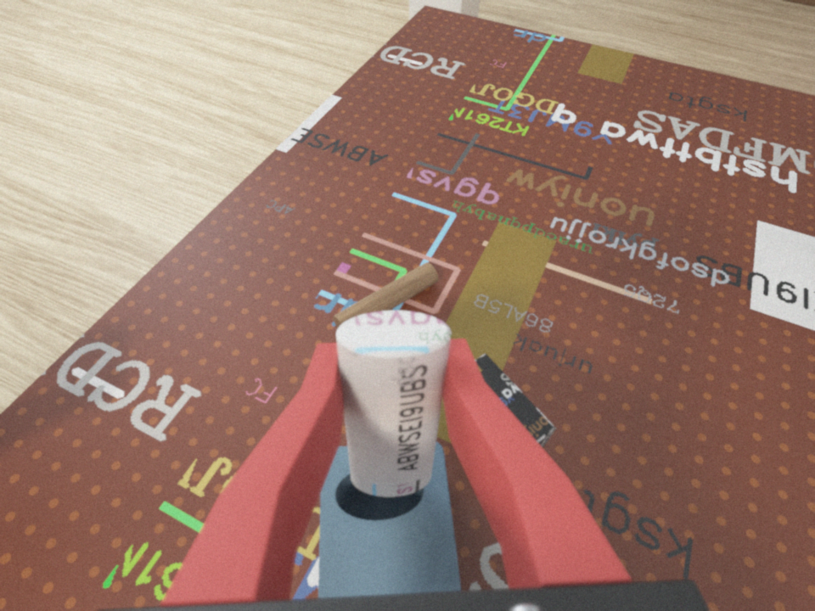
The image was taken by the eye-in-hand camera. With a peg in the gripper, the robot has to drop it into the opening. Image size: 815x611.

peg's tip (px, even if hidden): [391, 476]
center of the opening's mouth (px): [379, 491]
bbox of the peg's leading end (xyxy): [354, 458, 427, 495]
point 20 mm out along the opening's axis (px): [377, 473]
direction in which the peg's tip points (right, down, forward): [-0.03, 0.71, 0.70]
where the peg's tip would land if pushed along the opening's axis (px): [391, 483]
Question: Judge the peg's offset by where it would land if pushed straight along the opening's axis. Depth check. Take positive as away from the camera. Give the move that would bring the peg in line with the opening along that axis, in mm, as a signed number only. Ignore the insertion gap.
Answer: -2.5
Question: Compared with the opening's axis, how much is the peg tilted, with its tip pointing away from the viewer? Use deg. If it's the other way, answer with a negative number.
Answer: -9
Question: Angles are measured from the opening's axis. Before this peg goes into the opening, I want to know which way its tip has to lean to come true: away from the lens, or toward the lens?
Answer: Away from the lens
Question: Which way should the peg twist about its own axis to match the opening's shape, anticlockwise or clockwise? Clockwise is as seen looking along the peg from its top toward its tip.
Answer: anticlockwise
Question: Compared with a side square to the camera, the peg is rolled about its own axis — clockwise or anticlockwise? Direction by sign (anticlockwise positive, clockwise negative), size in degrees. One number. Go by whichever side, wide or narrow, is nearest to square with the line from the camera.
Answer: 3
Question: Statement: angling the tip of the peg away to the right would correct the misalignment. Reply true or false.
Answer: true
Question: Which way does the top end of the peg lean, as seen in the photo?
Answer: Right
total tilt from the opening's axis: 9°
